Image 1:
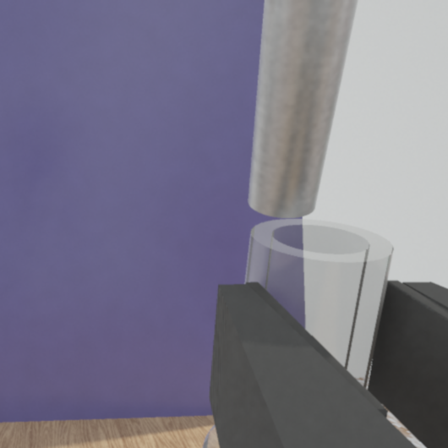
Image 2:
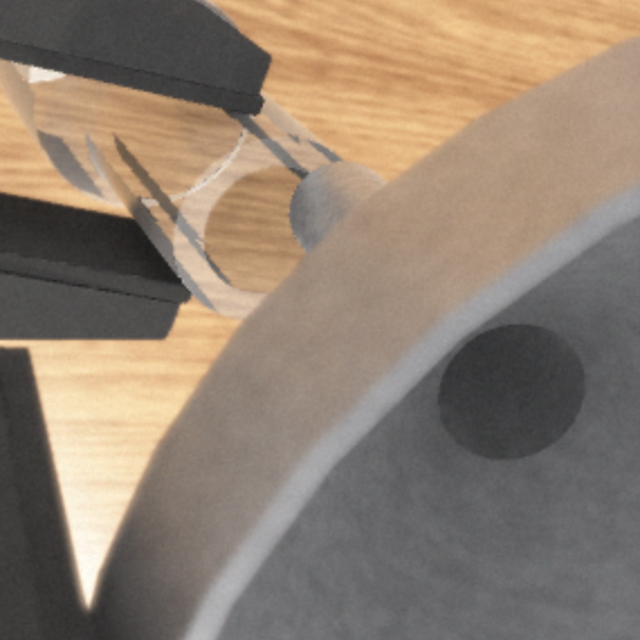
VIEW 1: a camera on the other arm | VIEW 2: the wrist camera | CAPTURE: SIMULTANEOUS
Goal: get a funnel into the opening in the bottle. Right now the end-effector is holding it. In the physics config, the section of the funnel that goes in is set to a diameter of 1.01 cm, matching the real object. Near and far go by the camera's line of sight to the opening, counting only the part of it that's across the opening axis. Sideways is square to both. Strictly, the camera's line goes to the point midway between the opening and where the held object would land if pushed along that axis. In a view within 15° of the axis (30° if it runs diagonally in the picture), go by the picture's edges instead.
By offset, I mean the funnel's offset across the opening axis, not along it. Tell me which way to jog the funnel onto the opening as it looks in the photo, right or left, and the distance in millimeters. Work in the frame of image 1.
Right, 5.0 millimeters
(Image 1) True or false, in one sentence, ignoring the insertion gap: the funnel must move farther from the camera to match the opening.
False, it must not move farther from the camera.
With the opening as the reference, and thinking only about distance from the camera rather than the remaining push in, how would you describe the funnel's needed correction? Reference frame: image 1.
Closer to the camera
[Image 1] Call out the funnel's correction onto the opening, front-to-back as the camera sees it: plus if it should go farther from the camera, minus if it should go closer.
-1.2 mm
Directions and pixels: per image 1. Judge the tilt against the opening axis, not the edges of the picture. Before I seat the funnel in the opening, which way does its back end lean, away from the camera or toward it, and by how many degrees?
Toward the camera, by 11 degrees.
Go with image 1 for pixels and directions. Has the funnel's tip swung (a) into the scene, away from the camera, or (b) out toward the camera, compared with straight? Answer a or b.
a
